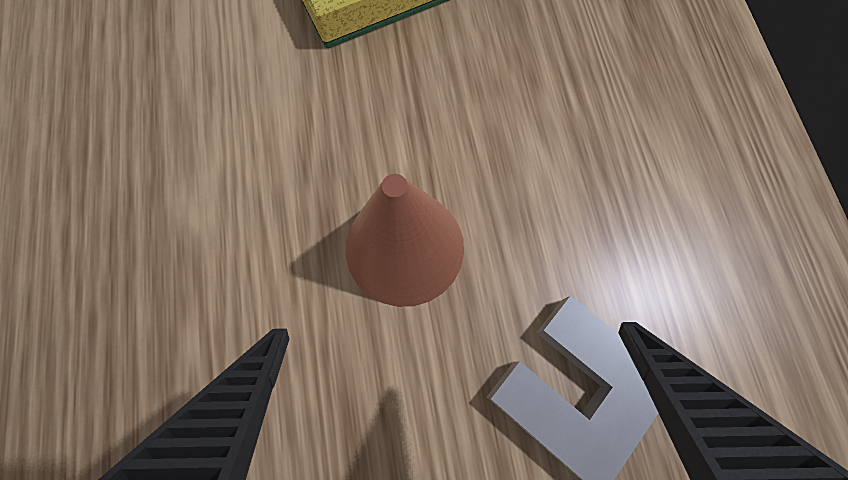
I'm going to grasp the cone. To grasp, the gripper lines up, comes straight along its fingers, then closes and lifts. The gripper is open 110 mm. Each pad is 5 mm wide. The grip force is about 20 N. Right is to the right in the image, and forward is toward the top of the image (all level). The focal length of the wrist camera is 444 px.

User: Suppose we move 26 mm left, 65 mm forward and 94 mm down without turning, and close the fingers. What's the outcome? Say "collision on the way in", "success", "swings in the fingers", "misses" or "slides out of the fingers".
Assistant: success

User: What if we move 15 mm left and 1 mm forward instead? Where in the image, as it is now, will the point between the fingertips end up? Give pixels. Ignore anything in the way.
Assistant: (409, 327)

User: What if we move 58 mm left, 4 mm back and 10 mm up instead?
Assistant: (268, 340)

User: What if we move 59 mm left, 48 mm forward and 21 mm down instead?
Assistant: (304, 214)

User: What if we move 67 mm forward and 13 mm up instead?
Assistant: (453, 129)
